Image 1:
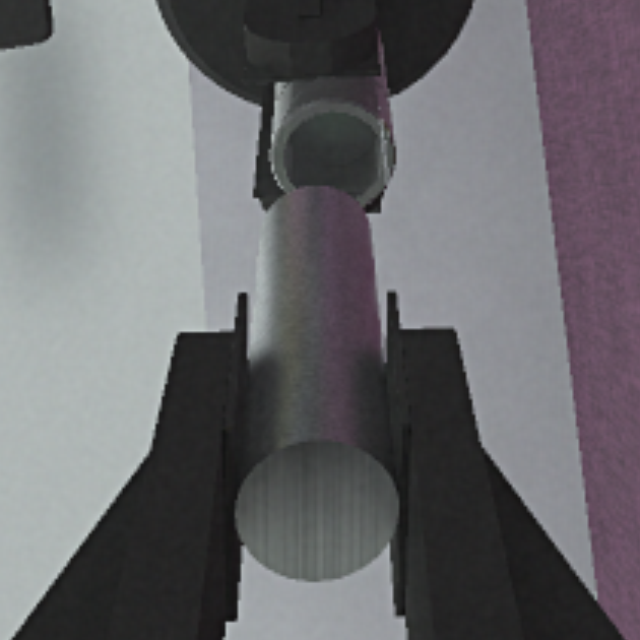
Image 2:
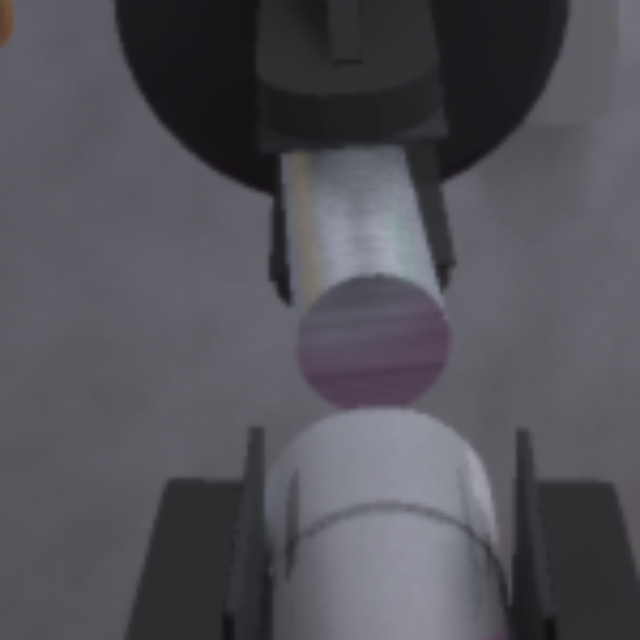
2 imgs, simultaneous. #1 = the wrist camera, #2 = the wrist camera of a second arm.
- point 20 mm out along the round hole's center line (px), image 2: [366, 362]
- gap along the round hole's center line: 19.1 mm
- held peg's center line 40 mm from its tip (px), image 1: [317, 459]
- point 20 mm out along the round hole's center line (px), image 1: [335, 235]
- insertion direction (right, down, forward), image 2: [0.04, 0.29, -0.96]

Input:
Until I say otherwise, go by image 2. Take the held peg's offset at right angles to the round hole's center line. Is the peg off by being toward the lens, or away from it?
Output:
Toward the lens, 2.2 mm.

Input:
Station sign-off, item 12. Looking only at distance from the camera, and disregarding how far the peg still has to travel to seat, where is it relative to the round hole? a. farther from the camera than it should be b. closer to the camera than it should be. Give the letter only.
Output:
b
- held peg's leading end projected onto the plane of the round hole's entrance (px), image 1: [316, 163]

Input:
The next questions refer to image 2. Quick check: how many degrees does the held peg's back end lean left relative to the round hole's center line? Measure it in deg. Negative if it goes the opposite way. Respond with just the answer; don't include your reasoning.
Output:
3
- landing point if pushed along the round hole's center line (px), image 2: [384, 476]
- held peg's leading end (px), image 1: [315, 236]
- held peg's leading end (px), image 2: [373, 344]
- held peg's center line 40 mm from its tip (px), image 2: [342, 157]
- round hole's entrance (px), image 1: [333, 158]
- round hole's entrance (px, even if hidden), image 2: [376, 503]
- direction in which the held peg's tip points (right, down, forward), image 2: [0.09, 0.28, -0.96]

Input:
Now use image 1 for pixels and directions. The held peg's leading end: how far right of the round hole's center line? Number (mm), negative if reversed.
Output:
-2.2

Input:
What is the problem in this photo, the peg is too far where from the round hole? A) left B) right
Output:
A

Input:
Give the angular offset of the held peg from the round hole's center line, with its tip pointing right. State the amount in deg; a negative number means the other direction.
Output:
0
